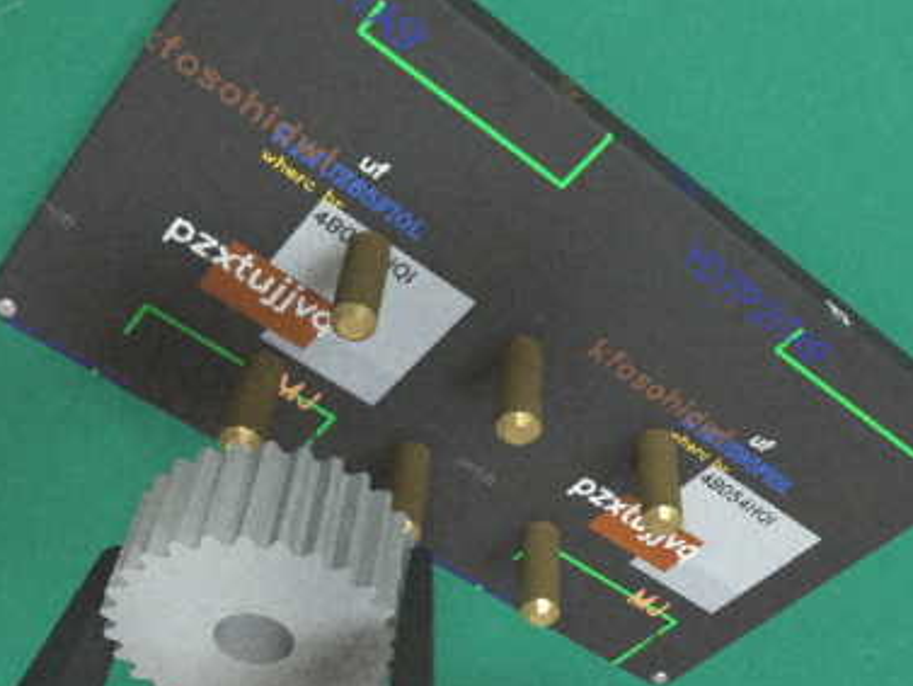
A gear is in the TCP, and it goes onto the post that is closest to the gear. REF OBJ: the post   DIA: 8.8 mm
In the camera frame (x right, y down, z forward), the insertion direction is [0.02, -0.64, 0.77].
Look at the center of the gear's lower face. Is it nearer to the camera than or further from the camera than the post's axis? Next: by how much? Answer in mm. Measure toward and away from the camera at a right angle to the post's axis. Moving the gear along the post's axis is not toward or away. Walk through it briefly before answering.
Leading end at (277, 543), post at (351, 328)
Gap along the axis ≈ 64.4 mm
Pushed straight on, it lands at (345, 269)
Its miss has a component of 55.8 px nearer to the camera
Scale that way ≈ 4.55 px/mm
Offset = 55.8 / 4.55 = 12.3 mm
So: Nearer, 12.3 mm
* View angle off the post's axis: 38°
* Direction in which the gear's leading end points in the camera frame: [0.02, -0.64, 0.77]
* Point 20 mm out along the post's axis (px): (335, 400)
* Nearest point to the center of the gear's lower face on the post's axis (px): (289, 606)
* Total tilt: 0°
